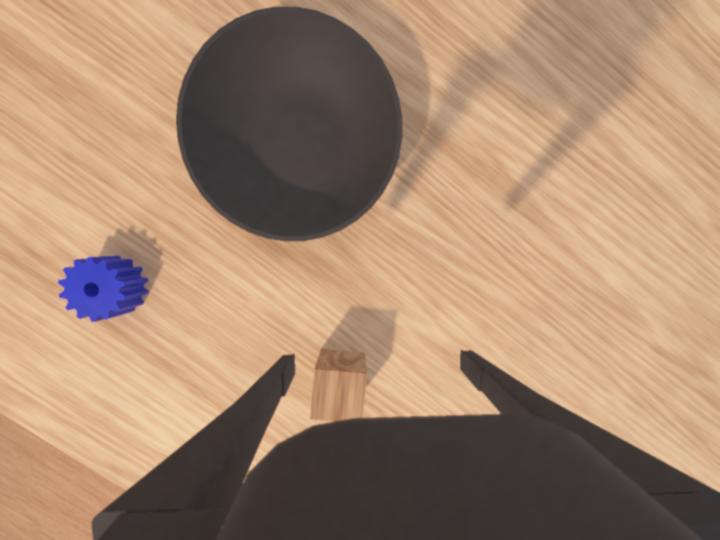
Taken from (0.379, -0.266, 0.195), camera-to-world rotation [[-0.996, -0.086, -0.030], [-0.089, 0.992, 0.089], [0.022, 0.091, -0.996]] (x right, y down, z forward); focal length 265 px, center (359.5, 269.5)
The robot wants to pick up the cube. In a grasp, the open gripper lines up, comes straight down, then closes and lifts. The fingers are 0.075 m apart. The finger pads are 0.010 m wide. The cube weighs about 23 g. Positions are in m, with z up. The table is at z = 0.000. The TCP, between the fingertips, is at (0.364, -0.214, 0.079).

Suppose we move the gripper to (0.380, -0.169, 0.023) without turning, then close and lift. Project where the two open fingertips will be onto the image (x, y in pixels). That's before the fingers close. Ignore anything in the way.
(285, 389) and (395, 386)

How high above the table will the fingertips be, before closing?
0.023 m

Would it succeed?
Yes.
